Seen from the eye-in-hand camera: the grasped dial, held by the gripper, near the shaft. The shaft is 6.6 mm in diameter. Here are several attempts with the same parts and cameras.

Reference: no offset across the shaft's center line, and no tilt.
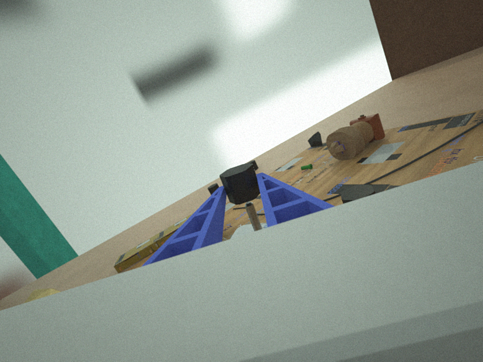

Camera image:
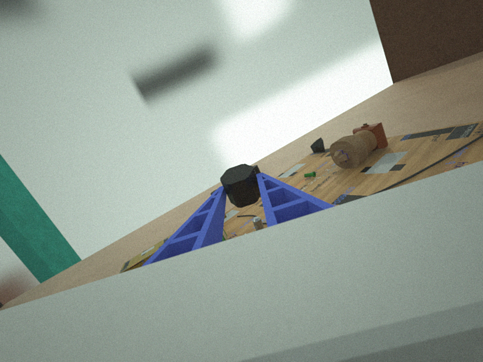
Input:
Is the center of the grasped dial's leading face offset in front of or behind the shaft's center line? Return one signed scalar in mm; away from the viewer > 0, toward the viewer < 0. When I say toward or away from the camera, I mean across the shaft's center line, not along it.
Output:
3.7

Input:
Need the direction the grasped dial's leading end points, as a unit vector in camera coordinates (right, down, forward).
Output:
[0.33, 0.80, 0.51]

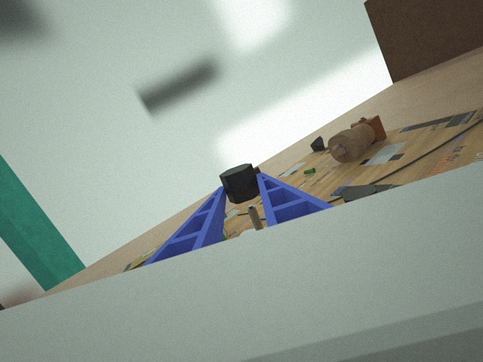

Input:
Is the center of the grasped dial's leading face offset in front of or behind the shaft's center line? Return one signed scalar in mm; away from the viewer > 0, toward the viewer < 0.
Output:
-1.7

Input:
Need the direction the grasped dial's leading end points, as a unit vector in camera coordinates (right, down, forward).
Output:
[0.36, 0.90, 0.24]
